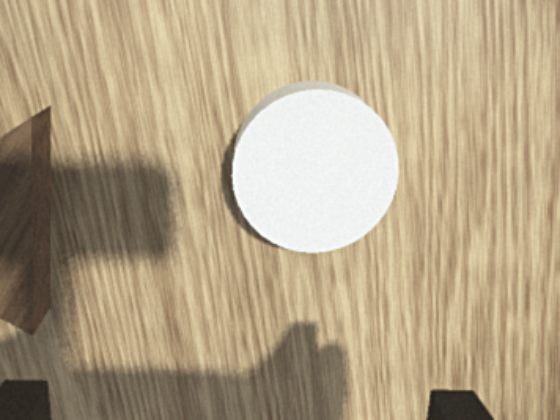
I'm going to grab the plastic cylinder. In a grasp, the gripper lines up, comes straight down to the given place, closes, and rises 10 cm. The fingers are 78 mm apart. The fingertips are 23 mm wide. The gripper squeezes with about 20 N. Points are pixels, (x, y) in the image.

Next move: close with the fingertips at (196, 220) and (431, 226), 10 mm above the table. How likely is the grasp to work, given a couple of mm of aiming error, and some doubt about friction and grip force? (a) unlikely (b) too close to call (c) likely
b
